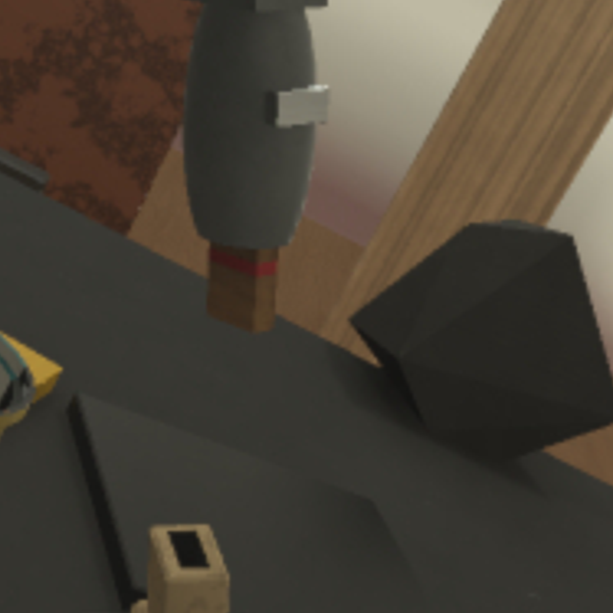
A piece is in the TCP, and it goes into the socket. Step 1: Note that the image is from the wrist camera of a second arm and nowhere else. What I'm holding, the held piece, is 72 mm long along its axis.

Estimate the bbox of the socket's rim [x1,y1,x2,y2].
[167, 530, 210, 569]
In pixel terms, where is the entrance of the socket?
[188, 549]
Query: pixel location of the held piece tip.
[239, 322]
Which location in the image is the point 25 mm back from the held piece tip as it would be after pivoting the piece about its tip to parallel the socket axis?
[257, 34]
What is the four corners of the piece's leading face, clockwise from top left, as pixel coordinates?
[206, 315], [226, 311], [274, 329], [253, 334]
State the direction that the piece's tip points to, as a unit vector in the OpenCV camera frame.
[-0.02, 0.92, 0.39]
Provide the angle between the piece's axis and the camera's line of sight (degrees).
74 degrees
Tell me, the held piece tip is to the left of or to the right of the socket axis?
right
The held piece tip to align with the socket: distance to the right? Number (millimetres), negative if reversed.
-3.5
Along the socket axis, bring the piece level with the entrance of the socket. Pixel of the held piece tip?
[227, 523]
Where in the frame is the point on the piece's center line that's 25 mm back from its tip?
[252, 29]
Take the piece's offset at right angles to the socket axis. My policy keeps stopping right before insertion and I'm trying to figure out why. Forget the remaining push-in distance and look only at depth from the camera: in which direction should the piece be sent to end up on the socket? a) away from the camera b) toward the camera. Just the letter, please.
b
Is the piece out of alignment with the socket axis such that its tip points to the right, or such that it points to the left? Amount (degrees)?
right, 1 degree
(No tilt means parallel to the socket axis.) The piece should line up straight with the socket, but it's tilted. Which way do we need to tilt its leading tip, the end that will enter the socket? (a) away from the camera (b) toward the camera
a
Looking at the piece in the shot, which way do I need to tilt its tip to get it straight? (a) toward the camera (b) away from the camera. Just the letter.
b
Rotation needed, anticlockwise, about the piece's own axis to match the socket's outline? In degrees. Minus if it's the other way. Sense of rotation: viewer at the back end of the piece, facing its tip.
-27
